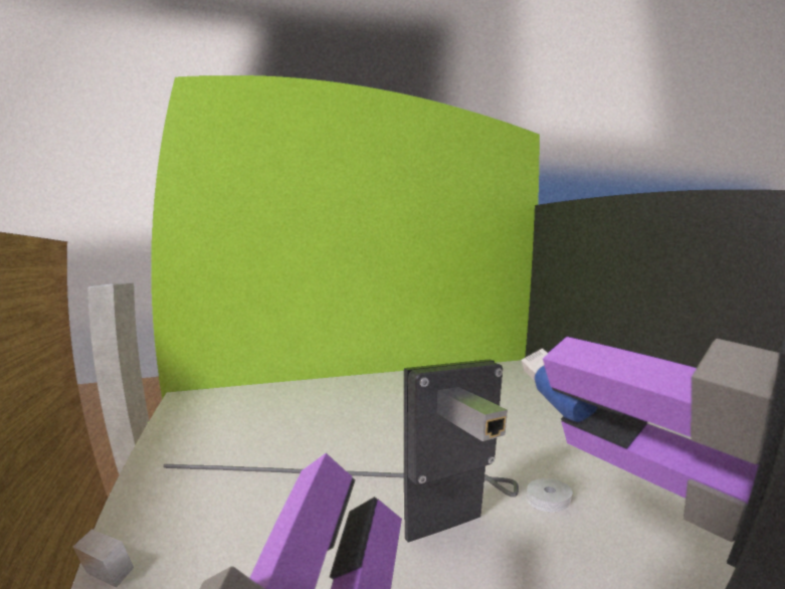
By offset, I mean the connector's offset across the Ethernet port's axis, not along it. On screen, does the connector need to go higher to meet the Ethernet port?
No
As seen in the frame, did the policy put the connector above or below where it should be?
Above
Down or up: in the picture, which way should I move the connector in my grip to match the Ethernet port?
down
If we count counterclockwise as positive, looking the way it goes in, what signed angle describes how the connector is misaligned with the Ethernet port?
30°
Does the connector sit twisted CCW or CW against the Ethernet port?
It sits twisted 30° CCW.
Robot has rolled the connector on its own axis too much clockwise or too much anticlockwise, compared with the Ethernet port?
anticlockwise
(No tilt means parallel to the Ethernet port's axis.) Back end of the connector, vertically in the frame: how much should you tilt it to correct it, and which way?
18°, up
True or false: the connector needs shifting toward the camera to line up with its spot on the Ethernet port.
False
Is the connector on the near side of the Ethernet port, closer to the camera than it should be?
Yes
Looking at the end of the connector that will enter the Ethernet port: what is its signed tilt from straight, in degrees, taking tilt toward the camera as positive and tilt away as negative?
-5°
